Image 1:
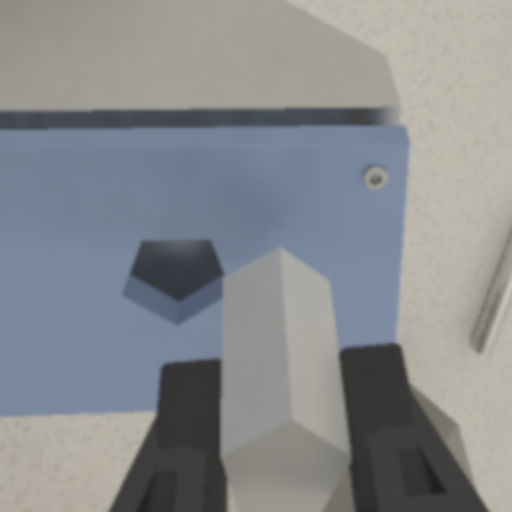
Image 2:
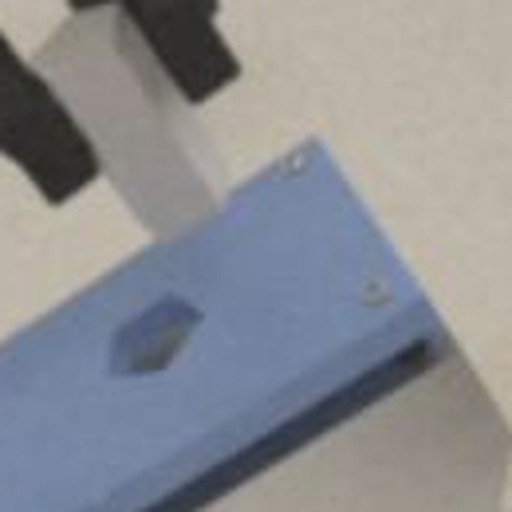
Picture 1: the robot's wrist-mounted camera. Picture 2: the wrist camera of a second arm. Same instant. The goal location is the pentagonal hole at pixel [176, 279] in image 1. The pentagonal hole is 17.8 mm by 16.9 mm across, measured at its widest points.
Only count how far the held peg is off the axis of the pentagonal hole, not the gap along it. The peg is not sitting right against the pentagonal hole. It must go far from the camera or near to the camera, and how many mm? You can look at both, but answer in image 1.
Far from the camera, by 7 mm.
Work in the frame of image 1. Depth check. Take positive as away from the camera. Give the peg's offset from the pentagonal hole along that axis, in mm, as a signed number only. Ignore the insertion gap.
-7
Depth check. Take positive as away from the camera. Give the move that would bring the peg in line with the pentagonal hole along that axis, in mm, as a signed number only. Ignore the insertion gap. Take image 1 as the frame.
+7
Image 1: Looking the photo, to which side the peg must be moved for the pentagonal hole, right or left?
Left
